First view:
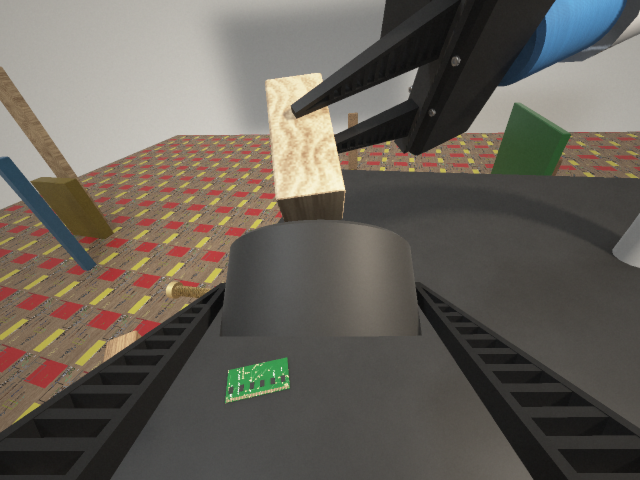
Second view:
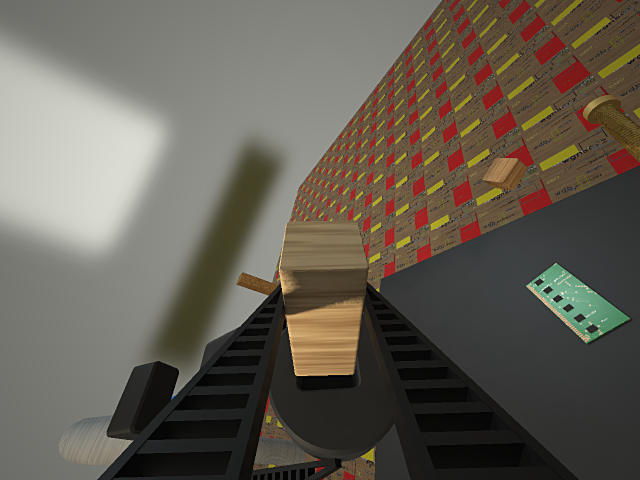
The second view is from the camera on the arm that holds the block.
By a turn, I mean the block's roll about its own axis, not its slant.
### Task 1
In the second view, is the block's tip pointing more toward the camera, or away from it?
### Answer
away
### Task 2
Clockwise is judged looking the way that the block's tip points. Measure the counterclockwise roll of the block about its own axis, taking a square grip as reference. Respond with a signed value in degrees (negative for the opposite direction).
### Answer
0
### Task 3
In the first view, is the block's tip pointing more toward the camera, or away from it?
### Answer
toward
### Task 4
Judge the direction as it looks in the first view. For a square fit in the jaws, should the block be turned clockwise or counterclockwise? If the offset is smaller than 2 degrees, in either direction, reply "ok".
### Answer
ok
